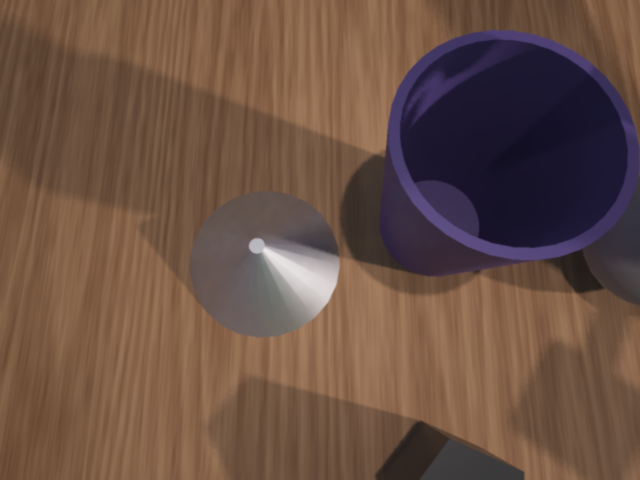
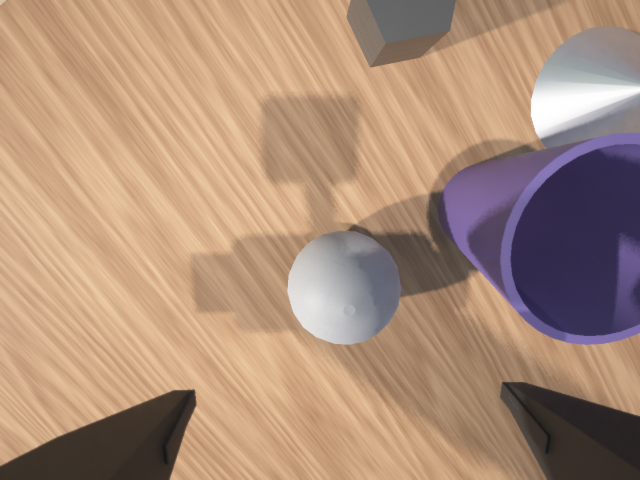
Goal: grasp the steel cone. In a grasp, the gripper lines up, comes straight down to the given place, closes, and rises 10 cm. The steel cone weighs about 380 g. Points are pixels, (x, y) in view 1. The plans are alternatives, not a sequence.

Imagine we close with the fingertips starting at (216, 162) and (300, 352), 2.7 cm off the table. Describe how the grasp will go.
It slips out of the fingers as they lift.

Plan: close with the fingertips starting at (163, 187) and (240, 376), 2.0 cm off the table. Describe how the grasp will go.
The fingers miss it, and close on air.

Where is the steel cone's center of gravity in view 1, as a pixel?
(263, 257)
